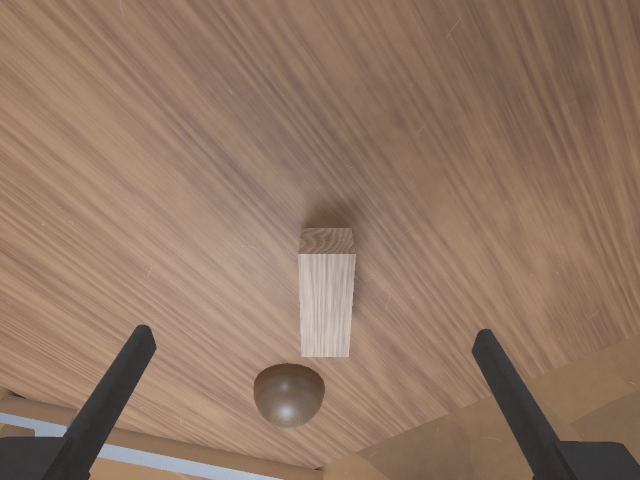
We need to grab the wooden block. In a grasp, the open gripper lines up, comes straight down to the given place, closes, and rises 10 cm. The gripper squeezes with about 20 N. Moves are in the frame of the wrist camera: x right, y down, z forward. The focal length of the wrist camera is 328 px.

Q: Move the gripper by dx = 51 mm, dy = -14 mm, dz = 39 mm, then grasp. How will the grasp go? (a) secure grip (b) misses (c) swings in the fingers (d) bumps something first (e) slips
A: d

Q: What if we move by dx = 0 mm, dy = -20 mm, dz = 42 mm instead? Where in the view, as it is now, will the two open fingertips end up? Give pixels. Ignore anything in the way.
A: (202, 265) and (429, 268)
